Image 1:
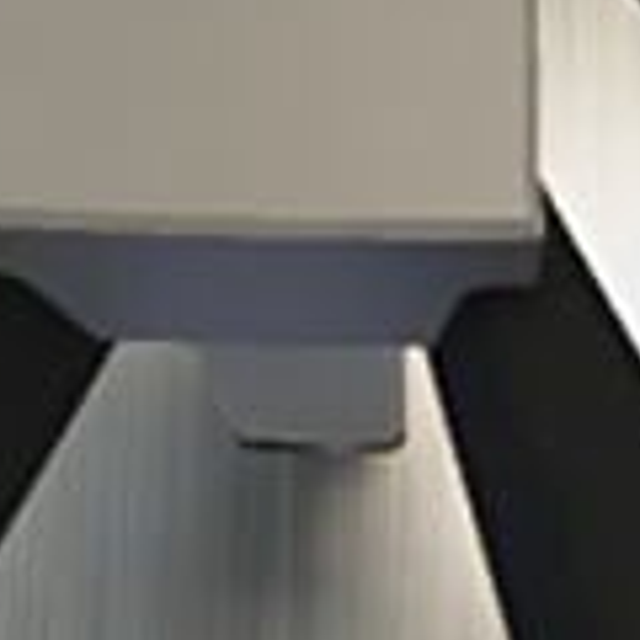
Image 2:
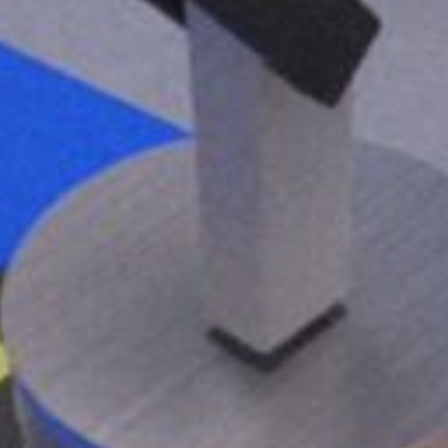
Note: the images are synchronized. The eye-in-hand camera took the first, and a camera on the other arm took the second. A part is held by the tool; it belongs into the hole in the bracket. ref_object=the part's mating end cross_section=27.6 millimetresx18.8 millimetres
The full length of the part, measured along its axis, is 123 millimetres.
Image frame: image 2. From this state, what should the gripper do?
It's lined up and straight, so push it straight in.

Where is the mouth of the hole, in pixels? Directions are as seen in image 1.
(323, 334)

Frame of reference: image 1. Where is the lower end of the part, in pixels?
(321, 326)

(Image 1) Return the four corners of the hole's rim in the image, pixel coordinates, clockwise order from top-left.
(243, 218), (409, 220), (407, 453), (234, 449)

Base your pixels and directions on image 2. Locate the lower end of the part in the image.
(277, 306)

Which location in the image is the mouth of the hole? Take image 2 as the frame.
(277, 322)

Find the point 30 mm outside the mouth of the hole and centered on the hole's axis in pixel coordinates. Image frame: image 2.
(275, 215)

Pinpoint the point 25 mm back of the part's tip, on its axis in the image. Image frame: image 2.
(275, 216)

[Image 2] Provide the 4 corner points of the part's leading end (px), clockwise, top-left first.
(209, 319), (288, 262), (343, 294), (264, 353)

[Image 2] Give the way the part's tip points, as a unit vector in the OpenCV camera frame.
[0.06, 0.69, 0.72]

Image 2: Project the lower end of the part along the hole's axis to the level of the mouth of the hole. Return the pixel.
(277, 322)

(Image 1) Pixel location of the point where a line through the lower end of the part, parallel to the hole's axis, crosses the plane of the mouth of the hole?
(323, 334)
